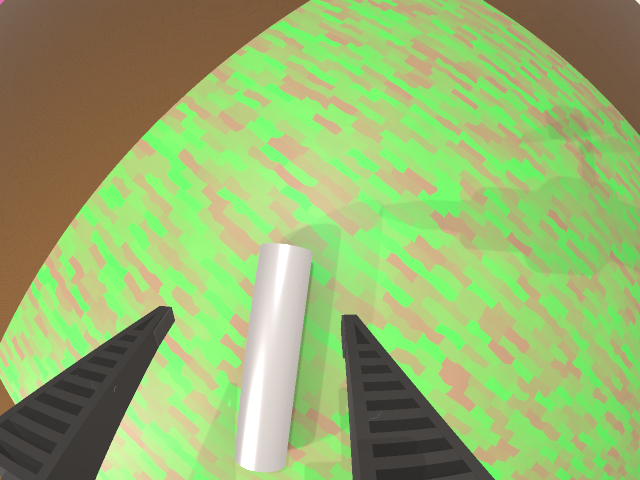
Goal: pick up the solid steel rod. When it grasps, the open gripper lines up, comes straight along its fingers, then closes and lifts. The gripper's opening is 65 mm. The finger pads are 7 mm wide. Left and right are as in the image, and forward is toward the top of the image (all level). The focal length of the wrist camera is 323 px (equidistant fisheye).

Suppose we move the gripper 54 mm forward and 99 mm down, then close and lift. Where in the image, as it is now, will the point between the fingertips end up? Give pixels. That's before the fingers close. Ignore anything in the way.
[284, 238]

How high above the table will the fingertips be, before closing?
27 mm

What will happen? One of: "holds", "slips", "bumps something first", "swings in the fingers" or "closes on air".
slips

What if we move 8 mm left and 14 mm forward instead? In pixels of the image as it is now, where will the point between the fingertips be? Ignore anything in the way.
[232, 282]

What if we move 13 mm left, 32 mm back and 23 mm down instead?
[235, 387]

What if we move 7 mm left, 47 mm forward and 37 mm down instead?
[256, 223]

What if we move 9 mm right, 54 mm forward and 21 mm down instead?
[286, 200]
